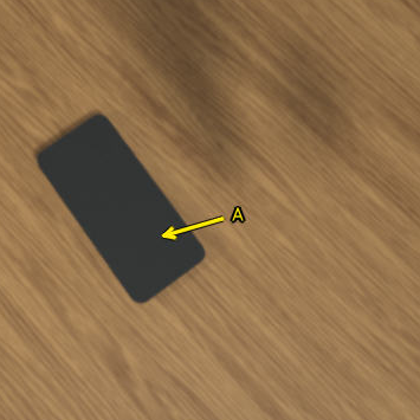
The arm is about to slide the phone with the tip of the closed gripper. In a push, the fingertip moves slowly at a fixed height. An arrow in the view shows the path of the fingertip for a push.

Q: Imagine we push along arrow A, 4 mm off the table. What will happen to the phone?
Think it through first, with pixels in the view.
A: The push goes from (222, 218) to (164, 235).
In the view, it goes mostly left.
The center of mass is at (119, 205).
The push's line passes below the center of mass.
Pushing left, below the center of mass, turns it clockwise.
Answer: It slides, and turns clockwise by about 20° (seen from above).
